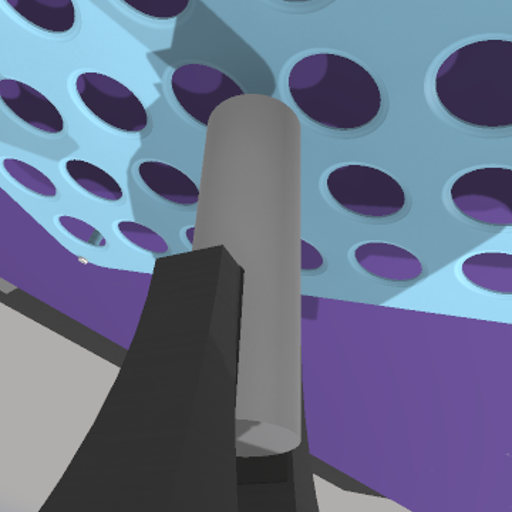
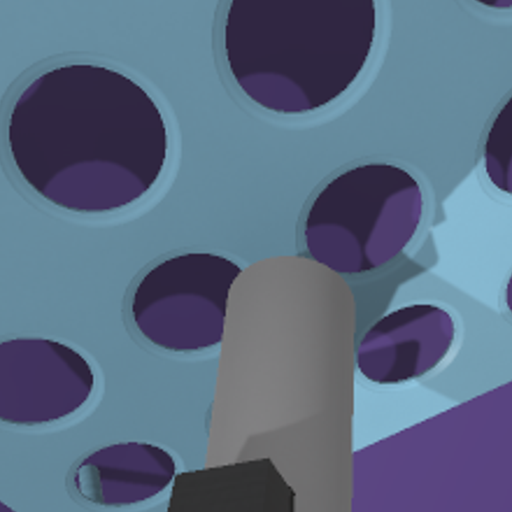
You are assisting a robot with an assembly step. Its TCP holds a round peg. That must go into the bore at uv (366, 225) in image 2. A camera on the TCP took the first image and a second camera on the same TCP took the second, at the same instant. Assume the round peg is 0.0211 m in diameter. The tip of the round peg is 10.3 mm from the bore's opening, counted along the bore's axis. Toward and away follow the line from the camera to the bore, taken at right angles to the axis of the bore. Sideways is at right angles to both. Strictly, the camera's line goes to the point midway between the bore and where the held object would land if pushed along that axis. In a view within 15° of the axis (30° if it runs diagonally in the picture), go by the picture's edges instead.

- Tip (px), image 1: [254, 131]
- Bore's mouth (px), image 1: [208, 102]
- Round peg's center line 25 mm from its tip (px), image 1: [248, 219]
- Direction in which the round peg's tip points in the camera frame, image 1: [0.03, -0.85, 0.52]
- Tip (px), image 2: [291, 306]
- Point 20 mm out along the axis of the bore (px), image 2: [406, 299]
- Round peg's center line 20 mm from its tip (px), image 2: [284, 400]
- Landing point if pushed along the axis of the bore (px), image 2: [275, 269]
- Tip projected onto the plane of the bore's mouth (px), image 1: [269, 99]

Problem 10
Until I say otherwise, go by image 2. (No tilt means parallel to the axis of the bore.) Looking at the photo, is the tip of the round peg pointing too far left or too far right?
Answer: It's pointing too far right.

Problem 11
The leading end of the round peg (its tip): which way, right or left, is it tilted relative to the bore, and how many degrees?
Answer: Right, 18.4°

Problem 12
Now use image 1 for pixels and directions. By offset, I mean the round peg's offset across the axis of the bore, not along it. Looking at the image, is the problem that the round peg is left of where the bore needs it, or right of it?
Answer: It's right of it.

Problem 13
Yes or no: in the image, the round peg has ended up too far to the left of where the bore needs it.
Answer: No
